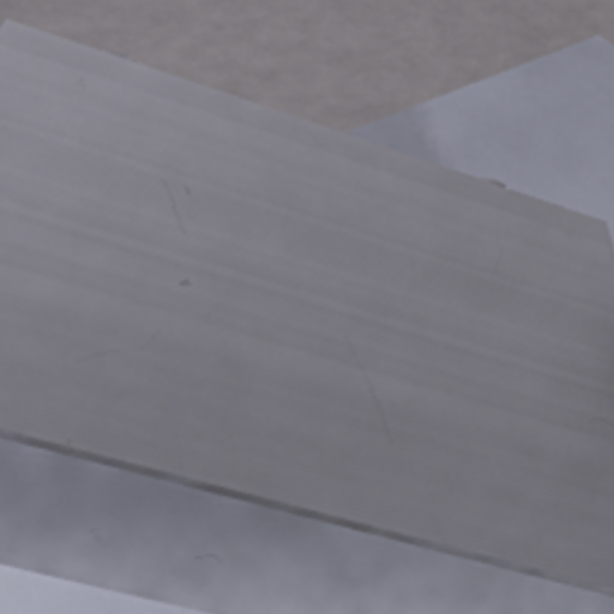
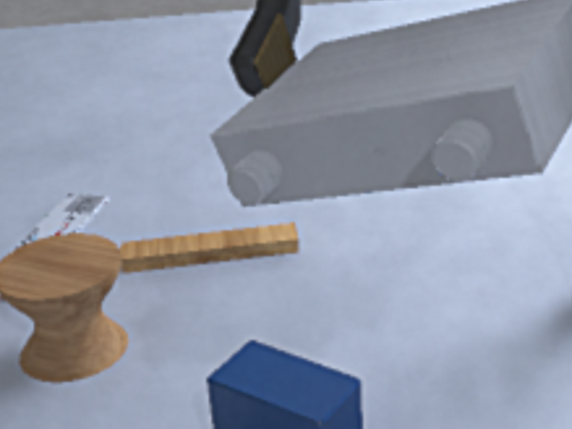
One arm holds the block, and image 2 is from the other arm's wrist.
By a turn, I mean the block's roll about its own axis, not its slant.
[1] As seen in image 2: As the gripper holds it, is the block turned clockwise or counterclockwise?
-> counterclockwise
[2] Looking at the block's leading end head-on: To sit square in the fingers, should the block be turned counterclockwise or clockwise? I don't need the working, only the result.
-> clockwise
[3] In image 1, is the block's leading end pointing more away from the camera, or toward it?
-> away
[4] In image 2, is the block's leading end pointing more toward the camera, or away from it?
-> toward
